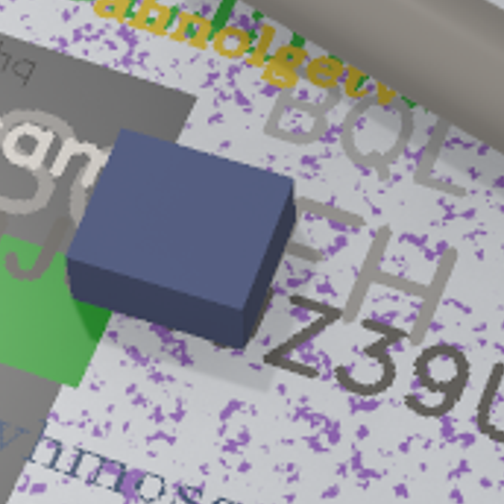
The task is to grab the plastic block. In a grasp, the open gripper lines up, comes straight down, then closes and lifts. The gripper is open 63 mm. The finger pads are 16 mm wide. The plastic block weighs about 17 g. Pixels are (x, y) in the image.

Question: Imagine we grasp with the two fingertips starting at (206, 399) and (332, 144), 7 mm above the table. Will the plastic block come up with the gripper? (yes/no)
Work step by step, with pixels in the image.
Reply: Way in: clear.
The fingers overlap it by 10 mm from their tips.
Width at the pads: 31 mm
Once gripped, the pads press on it head-on.
Weight: about 17 g
Center of mass: (182, 239), 16 mm horizontally from the middle of where it's gripped
The pads can hold that.
Answer: yes
